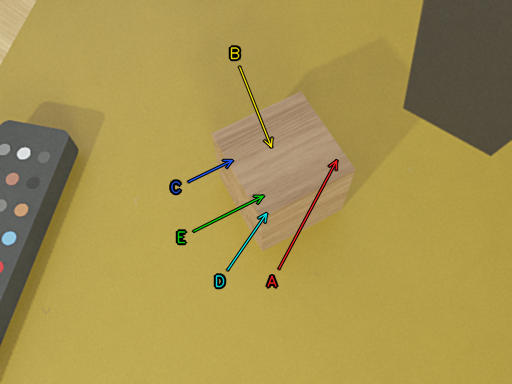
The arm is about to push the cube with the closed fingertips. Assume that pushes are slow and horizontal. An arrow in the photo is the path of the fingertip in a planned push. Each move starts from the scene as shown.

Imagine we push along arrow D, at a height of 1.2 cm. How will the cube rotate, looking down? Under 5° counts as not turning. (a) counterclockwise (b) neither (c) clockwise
a

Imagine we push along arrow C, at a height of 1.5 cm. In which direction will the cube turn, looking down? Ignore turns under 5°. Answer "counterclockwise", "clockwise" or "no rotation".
clockwise
